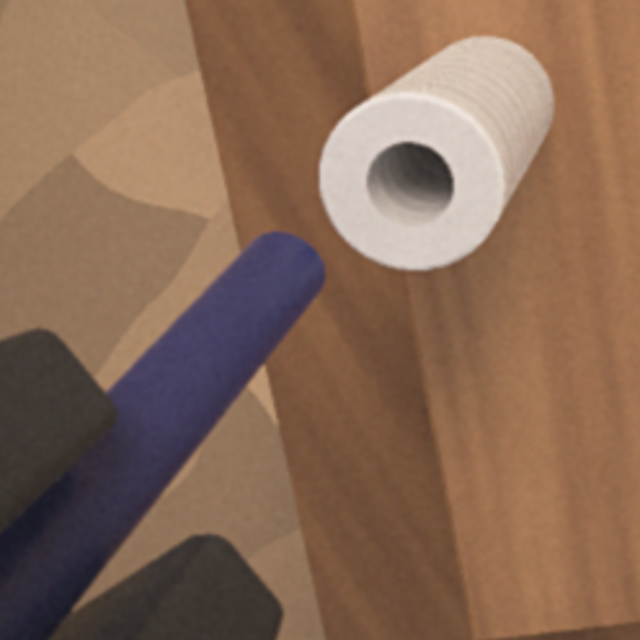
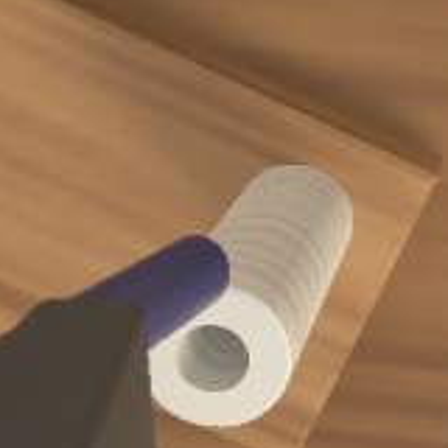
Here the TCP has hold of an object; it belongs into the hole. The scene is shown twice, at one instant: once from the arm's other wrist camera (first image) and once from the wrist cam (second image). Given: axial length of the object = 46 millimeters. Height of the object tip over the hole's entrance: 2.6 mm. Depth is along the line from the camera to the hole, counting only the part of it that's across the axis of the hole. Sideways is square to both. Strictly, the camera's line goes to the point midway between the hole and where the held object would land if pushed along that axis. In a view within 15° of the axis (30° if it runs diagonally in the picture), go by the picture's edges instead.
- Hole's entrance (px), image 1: (410, 184)
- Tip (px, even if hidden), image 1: (290, 262)
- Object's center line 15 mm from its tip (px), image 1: (176, 393)
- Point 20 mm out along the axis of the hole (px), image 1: (316, 284)
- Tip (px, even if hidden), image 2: (199, 269)
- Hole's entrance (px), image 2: (212, 358)
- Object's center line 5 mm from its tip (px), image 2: (170, 287)
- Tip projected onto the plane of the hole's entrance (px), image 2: (209, 255)
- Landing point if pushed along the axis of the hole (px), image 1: (302, 250)
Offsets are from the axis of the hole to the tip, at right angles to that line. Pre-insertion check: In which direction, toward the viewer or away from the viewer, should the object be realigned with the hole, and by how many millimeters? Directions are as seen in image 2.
Away from the viewer, 9.1 mm
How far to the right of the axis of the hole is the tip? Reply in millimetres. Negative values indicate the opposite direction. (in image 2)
-5.6
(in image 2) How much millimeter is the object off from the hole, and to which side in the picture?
5.6 mm to the left
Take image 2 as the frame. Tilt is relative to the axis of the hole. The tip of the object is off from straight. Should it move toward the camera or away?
toward
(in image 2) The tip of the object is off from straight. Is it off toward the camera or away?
away
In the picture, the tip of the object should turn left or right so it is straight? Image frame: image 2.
left
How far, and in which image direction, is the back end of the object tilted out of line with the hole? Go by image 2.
12° to the left
